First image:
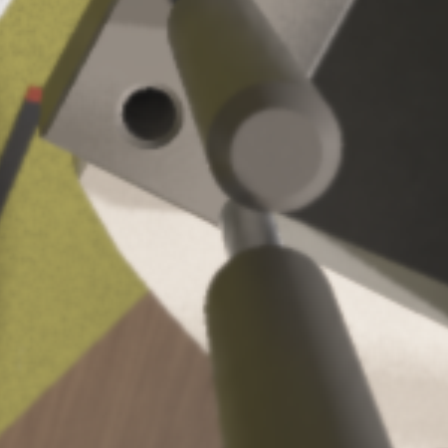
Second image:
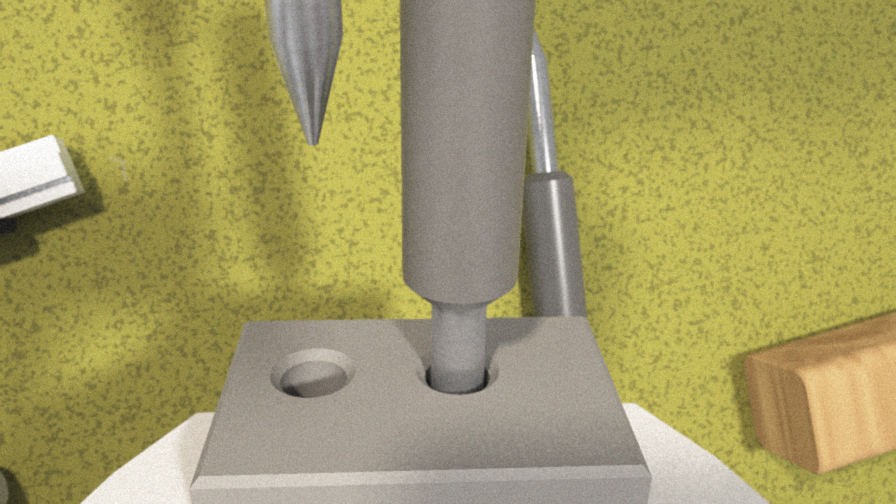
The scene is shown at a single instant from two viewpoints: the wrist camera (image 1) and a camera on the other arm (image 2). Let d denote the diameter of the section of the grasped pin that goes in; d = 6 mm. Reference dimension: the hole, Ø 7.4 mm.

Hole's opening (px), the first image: (149, 115)
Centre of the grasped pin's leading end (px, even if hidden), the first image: (240, 195)
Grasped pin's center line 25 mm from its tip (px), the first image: (259, 269)
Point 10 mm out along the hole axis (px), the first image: (153, 135)
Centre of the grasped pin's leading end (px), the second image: (313, 144)
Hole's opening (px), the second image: (313, 372)
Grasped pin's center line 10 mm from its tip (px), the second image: (304, 21)
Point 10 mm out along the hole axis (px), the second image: (307, 293)
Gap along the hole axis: 29.4 mm
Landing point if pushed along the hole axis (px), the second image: (330, 421)
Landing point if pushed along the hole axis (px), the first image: (215, 128)

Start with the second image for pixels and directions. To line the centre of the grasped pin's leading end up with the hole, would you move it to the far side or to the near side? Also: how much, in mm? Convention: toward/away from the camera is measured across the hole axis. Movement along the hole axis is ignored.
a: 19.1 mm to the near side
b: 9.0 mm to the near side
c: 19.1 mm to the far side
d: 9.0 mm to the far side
d

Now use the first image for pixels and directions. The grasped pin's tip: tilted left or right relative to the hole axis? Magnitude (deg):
1.9° right

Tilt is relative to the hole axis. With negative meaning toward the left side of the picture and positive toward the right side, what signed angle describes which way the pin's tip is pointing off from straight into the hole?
+1.9°

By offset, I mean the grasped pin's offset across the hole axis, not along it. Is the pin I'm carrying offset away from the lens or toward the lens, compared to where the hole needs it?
It's offset away from the lens.

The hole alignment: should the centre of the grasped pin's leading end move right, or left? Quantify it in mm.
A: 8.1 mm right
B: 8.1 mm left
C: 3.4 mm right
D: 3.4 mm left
B

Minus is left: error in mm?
8.1 mm
